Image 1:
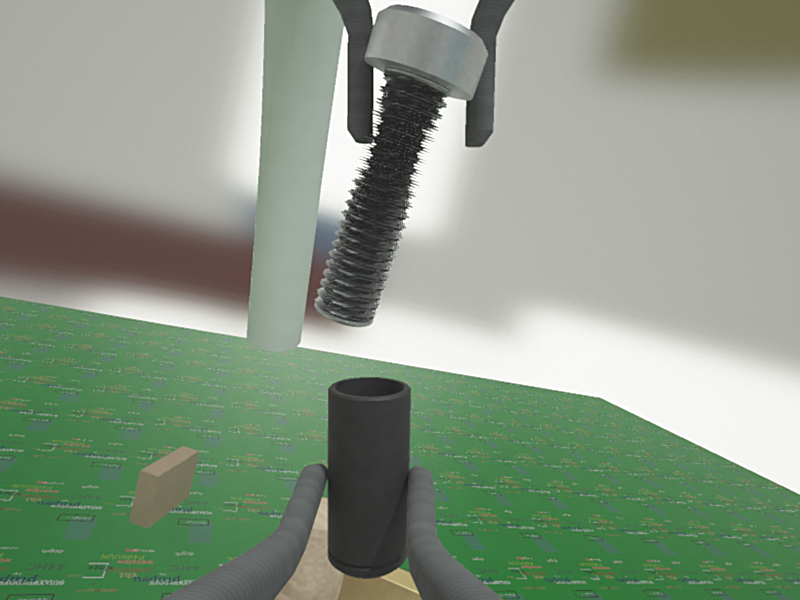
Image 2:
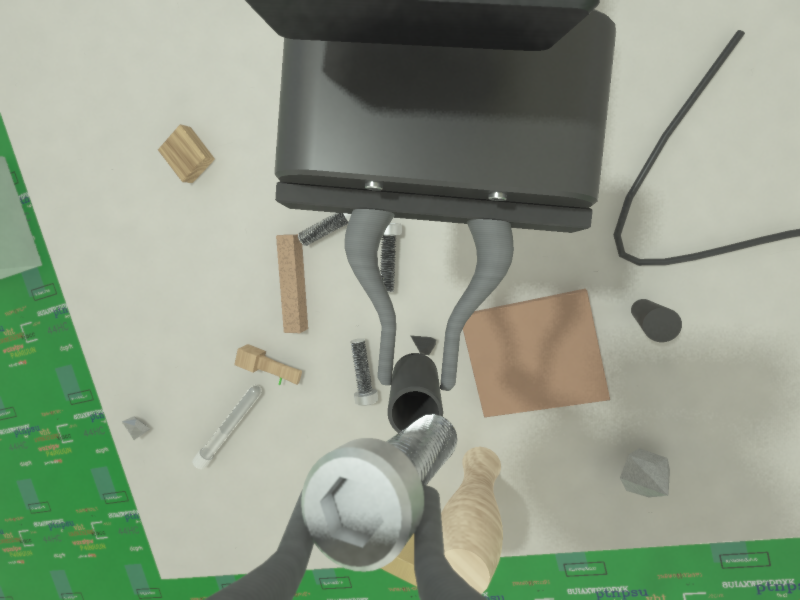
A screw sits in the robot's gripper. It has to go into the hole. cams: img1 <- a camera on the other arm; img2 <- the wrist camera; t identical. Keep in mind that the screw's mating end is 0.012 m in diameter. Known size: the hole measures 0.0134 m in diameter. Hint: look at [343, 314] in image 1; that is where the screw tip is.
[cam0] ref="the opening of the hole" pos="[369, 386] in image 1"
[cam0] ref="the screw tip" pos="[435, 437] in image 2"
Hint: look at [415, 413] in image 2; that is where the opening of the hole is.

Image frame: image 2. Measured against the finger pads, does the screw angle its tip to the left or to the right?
right
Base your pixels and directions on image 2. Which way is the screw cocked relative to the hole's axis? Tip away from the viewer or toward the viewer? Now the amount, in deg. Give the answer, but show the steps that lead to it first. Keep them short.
Tip at [435, 437]
50 mm back along its center line: [352, 510]
If it were straight, that would be at [449, 592]
The difference has a component of 68.8 px toward the viewer
At about 5.9 px/mm, that's 68.8 / 5.9 = 11.7 mm
Its rear end leans asin(11.7 / 50) = 14° that way, so its tip points away from the viewer
Answer: away, 14°
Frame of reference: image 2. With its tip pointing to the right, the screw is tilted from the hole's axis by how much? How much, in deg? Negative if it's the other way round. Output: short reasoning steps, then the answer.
Tip at [435, 437]
50 mm back along its center line: [352, 510]
If it were straight, that would be at [449, 592]
The difference has a component of 93.5 px to the left
At about 6.61 px/mm, that's 93.5 / 6.61 = 14.1 mm
Its rear end leans asin(14.1 / 50) = 16° that way, so its tip points to the right
Answer: 16
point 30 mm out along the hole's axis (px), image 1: [371, 228]
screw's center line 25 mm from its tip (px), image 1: [385, 185]
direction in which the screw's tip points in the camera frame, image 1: [-0.32, 0.90, 0.28]
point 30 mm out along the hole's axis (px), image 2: [415, 470]
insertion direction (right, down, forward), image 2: [0.03, -0.18, 0.98]
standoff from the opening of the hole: 13.9 mm
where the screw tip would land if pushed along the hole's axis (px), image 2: [433, 414]
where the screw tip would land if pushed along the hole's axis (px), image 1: [343, 386]
